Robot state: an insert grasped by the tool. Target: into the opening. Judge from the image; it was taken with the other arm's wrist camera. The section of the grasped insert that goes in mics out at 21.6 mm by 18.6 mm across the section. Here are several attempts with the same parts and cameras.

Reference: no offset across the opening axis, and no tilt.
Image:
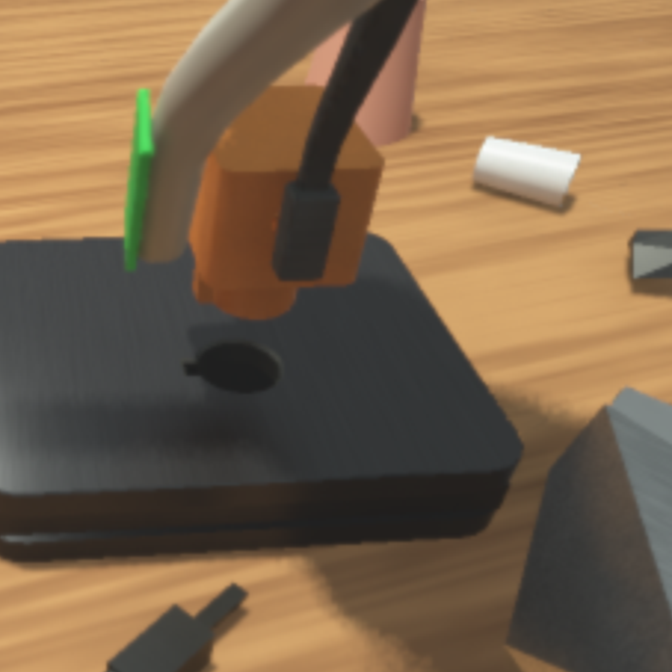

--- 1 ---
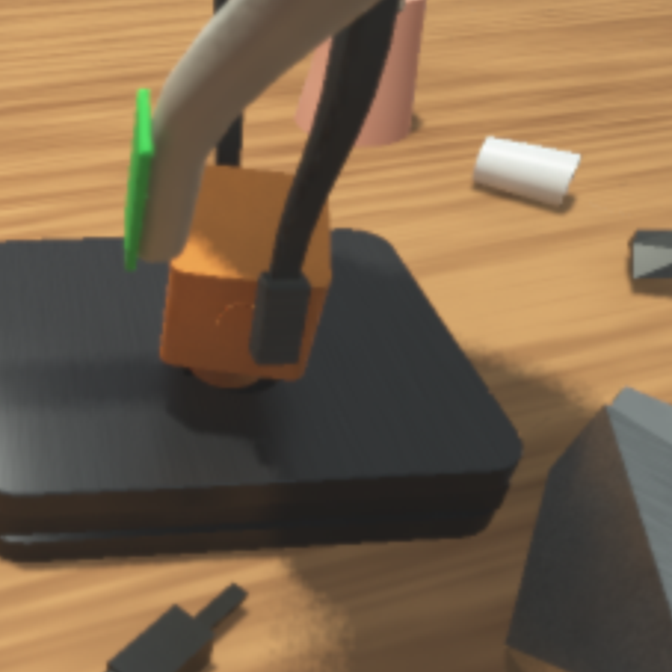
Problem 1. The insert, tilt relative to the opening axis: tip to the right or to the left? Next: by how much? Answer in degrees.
Left, 2°
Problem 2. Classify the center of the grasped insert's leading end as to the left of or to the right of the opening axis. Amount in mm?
Left, 3.1 mm
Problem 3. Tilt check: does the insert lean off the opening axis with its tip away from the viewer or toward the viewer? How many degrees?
Away, 6°
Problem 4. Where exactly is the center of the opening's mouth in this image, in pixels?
(239, 364)

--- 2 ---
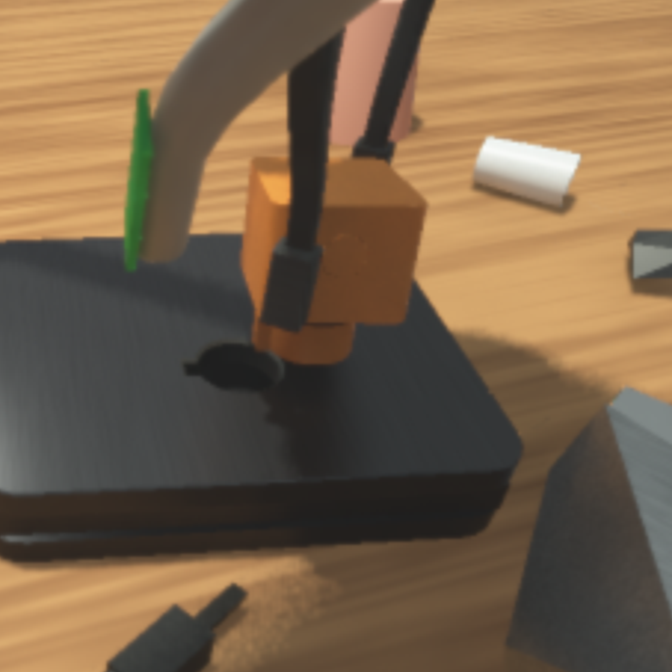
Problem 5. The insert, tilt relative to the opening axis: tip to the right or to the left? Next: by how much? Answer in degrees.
Right, 4°
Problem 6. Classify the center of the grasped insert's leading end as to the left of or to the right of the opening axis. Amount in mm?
Right, 14.3 mm
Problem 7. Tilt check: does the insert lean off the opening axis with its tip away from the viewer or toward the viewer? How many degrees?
Toward, 11°
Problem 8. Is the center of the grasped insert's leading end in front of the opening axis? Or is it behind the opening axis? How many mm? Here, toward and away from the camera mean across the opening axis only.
Behind, 5.2 mm
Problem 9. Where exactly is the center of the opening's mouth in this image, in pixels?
(239, 364)

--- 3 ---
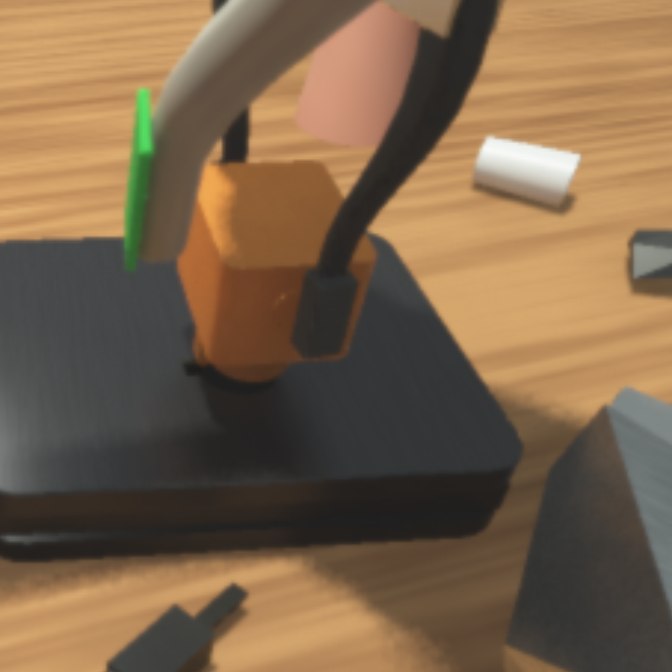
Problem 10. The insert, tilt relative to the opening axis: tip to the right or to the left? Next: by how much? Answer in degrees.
Left, 1°
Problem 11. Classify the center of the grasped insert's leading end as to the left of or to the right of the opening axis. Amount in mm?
Right, 1.6 mm
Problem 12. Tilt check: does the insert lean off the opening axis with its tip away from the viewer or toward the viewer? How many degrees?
Away, 4°
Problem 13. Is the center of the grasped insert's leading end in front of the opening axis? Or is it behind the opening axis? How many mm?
Behind, 1.2 mm
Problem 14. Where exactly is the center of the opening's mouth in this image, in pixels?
(239, 364)

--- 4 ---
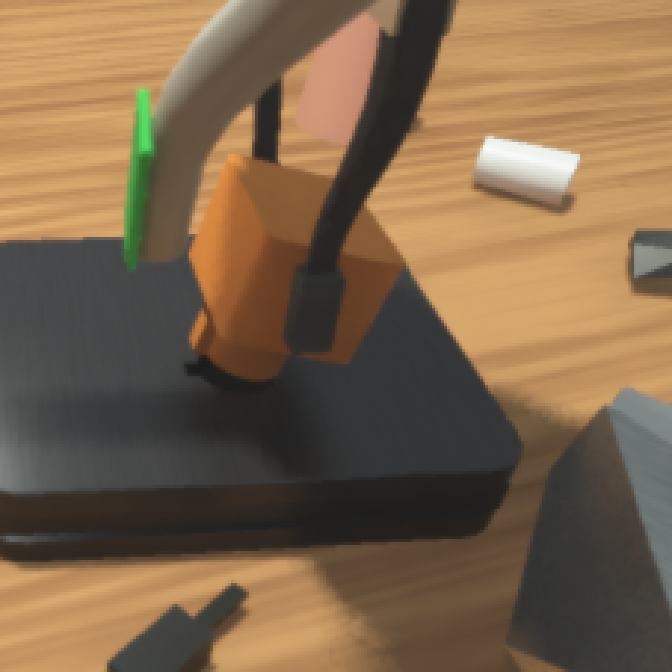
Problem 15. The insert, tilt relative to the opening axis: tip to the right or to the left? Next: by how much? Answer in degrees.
Left, 14°
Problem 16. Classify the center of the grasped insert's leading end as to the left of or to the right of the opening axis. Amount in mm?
Right, 0.1 mm
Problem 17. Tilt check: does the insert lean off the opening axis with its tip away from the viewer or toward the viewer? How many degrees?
Toward, 6°
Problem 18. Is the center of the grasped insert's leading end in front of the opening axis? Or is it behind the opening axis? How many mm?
0.0 mm
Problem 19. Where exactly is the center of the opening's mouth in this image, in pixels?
(239, 364)

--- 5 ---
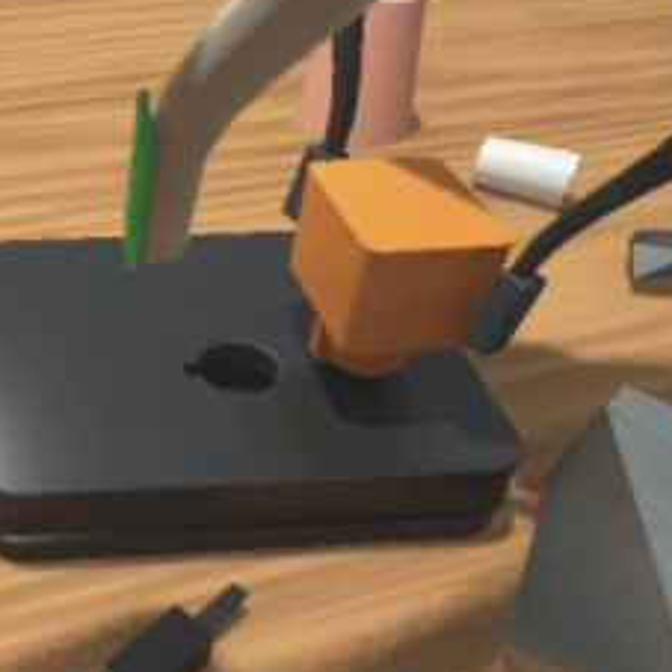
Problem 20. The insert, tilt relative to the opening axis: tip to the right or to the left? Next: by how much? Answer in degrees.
0°
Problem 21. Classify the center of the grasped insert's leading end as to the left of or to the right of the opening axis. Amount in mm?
Right, 26.3 mm
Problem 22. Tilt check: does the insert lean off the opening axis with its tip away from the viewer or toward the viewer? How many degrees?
0°
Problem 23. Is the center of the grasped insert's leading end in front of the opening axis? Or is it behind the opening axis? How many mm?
Behind, 10.3 mm
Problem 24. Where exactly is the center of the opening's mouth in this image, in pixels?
(239, 364)

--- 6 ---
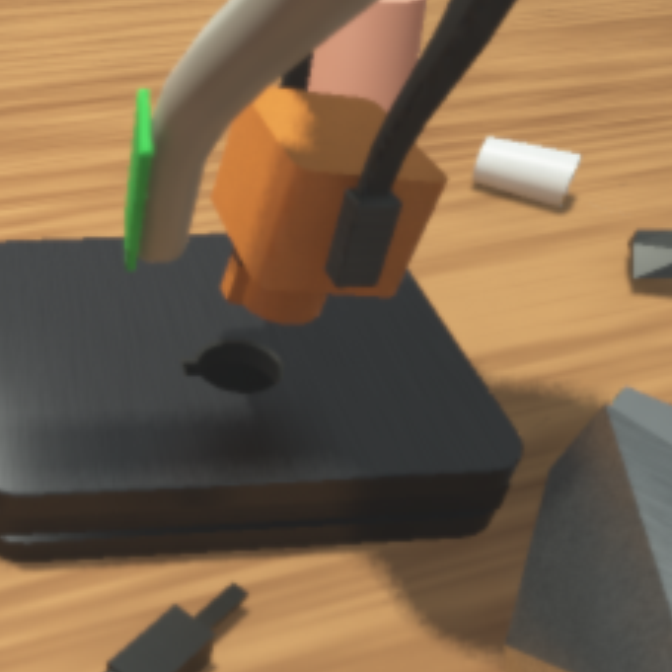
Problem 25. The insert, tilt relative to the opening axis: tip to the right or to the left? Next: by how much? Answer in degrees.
Left, 8°
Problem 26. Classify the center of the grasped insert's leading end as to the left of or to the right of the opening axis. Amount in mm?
Right, 5.7 mm
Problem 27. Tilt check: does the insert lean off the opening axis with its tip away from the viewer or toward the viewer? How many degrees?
Toward, 3°
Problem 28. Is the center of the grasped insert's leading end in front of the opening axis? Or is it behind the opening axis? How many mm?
In front, 0.1 mm
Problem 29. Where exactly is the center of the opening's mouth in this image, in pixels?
(239, 364)

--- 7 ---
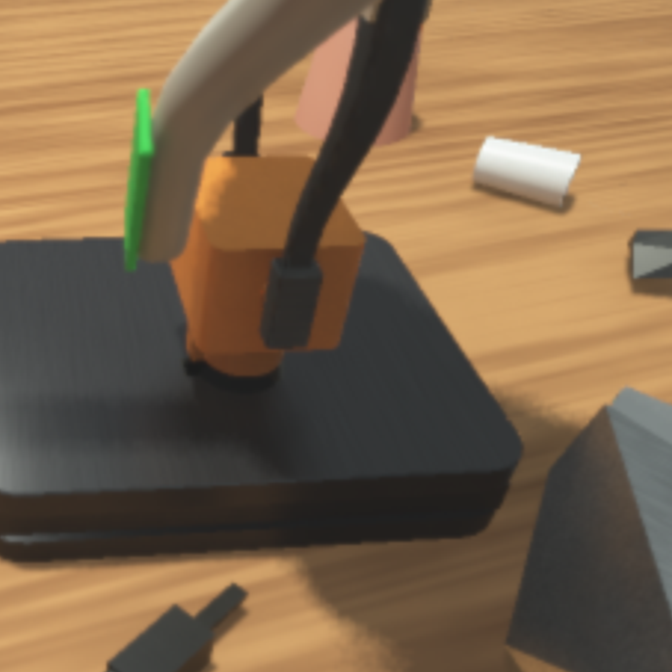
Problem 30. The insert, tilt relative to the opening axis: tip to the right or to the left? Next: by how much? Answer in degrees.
0°
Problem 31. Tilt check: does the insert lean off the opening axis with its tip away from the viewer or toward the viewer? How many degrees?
0°
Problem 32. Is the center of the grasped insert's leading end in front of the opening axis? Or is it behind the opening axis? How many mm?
0.0 mm
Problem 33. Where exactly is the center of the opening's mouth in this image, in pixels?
(239, 364)
